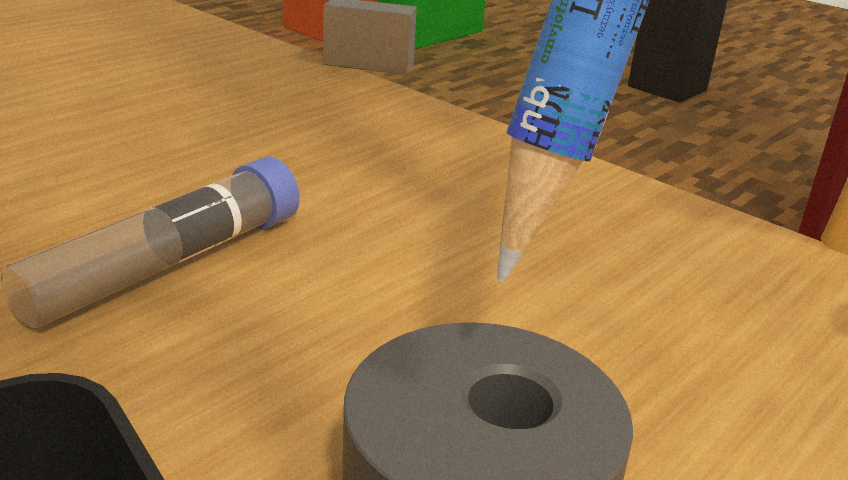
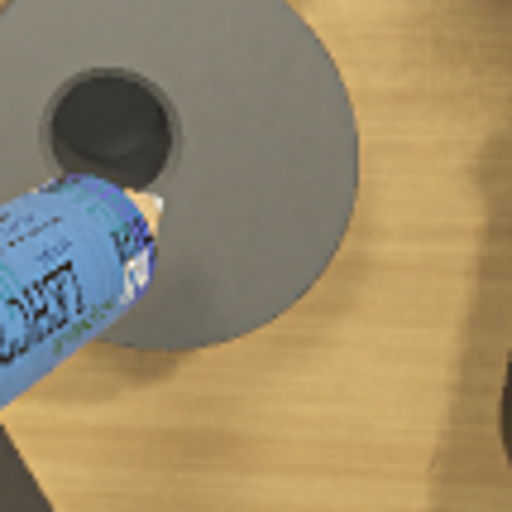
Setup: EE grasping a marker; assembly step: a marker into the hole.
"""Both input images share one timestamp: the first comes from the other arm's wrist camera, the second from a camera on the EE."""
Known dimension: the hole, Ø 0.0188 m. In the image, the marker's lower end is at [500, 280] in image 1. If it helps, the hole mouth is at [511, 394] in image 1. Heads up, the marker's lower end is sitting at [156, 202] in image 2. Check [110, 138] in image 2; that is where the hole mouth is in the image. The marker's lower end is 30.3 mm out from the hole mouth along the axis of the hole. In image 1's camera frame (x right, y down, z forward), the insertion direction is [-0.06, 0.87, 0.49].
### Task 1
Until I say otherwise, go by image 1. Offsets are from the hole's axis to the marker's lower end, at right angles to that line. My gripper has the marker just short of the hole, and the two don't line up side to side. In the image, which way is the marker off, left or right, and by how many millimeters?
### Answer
Left, 5.3 mm
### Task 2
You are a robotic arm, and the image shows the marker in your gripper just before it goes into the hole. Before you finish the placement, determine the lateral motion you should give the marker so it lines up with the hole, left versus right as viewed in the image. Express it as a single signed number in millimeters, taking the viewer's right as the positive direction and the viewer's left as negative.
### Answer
+5.3 mm
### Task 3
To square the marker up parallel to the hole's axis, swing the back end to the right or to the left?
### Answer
Left
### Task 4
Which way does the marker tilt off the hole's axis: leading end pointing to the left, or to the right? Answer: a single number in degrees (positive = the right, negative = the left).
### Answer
-12
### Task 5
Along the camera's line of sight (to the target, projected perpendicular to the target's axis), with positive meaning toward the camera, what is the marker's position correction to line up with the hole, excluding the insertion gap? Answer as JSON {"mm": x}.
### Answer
{"mm": -2.6}
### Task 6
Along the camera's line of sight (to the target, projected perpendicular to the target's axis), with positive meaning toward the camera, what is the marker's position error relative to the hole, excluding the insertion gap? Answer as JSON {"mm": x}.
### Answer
{"mm": 2.6}
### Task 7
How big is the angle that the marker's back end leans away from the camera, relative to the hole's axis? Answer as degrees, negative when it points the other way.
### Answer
17
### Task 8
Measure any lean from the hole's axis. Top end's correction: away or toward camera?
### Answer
toward
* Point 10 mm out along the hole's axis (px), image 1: [516, 358]
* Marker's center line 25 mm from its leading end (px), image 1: [542, 161]
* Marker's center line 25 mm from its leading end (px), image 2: [94, 241]
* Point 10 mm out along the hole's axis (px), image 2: [112, 150]
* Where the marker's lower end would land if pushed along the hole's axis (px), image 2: [144, 157]
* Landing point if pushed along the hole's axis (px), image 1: [486, 398]
